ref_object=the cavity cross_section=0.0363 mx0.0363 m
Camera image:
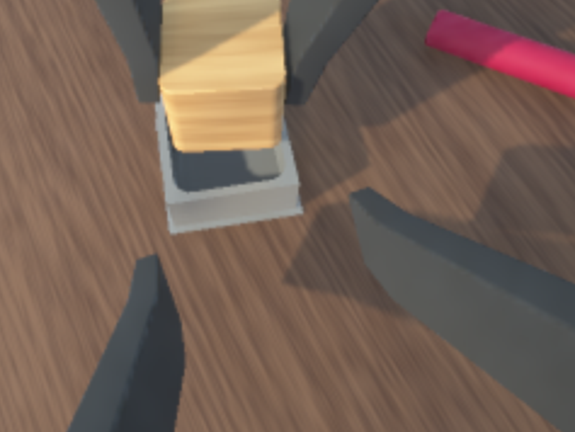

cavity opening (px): (222, 136)
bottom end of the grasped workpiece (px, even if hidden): (226, 104)
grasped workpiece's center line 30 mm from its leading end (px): (221, 45)
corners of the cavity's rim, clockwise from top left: (162, 100), (267, 83), (288, 177), (175, 195)
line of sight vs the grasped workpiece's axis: 33 degrees
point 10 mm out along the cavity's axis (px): (221, 121)
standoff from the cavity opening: 10.6 mm
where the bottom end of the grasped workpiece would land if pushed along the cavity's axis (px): (227, 121)
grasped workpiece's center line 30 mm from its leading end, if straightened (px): (221, 45)

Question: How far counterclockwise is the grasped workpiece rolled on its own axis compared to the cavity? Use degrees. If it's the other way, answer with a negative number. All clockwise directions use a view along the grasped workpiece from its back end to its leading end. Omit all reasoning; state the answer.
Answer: -8

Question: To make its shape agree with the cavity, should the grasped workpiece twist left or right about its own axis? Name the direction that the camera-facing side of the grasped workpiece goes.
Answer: right

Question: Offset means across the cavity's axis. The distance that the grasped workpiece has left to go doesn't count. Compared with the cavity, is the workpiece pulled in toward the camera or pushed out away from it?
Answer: Pushed out

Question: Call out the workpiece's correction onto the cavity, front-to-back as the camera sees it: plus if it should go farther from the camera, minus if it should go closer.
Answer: -5.7 mm

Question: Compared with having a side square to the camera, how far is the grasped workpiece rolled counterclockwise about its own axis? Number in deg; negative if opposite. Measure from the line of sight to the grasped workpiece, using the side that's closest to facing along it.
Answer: -2

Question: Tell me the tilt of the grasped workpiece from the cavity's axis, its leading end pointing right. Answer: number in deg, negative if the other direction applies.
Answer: 0

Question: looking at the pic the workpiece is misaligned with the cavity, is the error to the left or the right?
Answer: to the right
